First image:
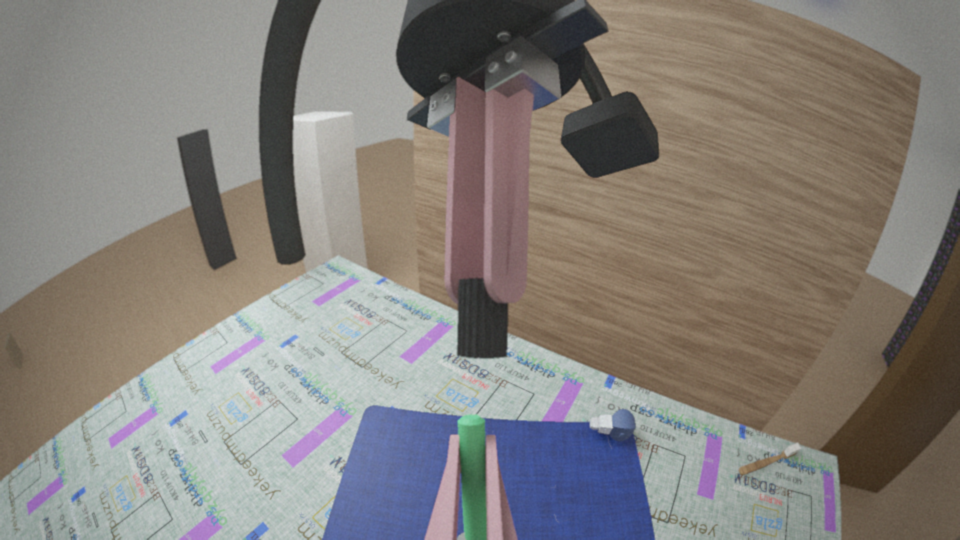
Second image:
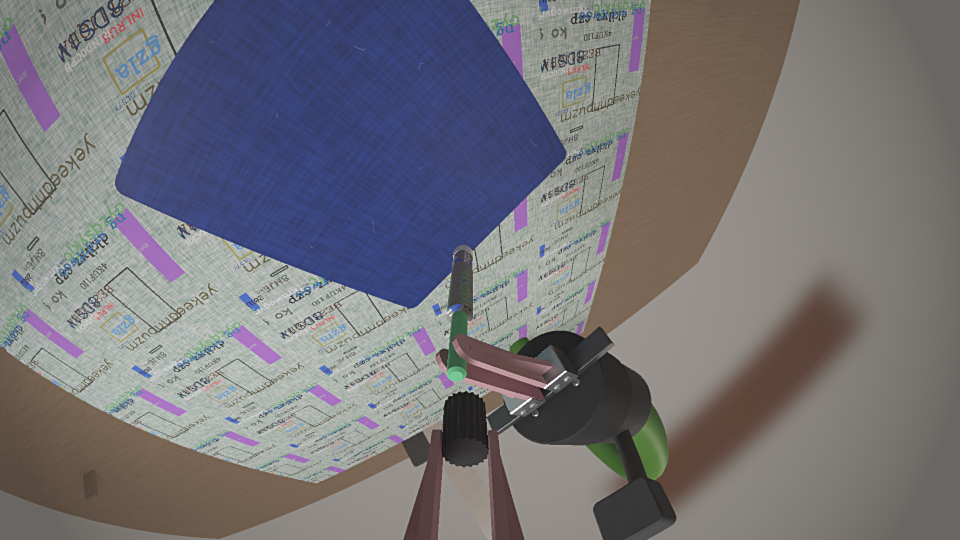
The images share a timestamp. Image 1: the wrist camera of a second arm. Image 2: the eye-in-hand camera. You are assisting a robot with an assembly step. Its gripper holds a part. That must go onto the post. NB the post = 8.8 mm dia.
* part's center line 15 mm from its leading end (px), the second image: [464, 434]
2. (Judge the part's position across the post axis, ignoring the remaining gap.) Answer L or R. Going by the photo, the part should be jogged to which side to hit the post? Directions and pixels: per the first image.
L
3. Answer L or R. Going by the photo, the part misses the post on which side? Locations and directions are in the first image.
R
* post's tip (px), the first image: [471, 416]
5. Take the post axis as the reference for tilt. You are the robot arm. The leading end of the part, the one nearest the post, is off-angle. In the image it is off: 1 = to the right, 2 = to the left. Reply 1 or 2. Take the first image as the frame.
2
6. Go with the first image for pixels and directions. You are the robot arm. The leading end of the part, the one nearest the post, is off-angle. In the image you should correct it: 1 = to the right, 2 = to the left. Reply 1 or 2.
1
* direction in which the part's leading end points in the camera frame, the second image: [-0.04, -0.36, 0.93]
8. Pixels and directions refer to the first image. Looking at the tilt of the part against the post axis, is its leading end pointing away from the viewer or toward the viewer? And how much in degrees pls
1° toward
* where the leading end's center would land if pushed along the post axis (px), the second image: [465, 372]
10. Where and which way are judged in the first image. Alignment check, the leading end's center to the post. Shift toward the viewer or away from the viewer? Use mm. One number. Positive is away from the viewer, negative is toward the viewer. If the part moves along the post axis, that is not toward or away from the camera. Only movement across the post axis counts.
1.4
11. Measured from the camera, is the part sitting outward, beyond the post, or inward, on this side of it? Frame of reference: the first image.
Inward
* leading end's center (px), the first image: [482, 356]
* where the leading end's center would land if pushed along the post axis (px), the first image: [484, 417]
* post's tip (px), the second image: [456, 376]
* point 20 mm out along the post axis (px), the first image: [468, 357]
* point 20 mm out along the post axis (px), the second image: [454, 409]
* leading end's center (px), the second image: [464, 406]
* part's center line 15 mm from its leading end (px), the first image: [483, 308]
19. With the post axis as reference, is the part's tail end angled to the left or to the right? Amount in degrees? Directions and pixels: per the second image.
1° right
